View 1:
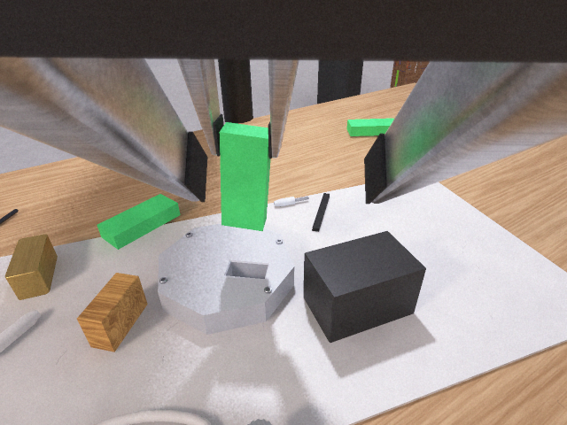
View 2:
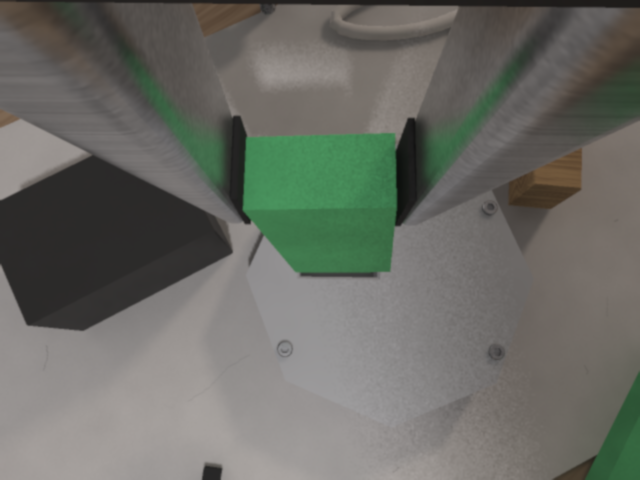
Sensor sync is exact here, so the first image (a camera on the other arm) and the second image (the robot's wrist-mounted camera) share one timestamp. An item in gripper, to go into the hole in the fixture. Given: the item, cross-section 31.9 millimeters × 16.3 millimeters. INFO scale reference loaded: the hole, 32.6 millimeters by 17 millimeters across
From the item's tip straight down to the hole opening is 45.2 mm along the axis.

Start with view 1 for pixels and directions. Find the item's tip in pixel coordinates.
[244, 221]
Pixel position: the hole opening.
[247, 269]
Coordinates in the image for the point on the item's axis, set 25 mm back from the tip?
[245, 195]
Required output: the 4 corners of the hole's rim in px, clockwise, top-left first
[230, 260], [268, 264], [264, 278], [225, 274]
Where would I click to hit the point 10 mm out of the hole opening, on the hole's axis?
[246, 260]
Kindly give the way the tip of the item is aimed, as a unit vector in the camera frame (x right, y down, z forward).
[-0.08, 0.80, 0.60]
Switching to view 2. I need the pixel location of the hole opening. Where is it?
[338, 256]
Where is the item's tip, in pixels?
[342, 248]
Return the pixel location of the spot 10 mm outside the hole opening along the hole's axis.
[339, 252]
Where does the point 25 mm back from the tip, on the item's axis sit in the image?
[337, 230]
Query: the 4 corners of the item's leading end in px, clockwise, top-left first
[296, 225], [389, 224], [390, 272], [295, 272]
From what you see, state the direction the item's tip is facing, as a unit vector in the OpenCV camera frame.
[0.10, 0.23, 0.97]
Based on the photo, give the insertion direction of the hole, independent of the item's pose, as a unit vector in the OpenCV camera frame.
[0.00, 0.20, 0.98]
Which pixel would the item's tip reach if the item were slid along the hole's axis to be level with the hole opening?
[338, 268]
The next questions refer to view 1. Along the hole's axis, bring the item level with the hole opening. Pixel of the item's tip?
[248, 265]
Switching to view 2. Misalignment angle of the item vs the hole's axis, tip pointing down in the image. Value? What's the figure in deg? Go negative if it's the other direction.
2
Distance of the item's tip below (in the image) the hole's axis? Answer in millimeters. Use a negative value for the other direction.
5.0
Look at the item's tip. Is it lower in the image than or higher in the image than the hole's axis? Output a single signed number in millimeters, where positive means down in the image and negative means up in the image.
5.0
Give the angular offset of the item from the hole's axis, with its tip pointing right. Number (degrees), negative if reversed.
6
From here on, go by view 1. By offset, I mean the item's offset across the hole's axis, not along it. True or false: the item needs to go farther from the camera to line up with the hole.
False
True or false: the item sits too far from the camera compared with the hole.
True
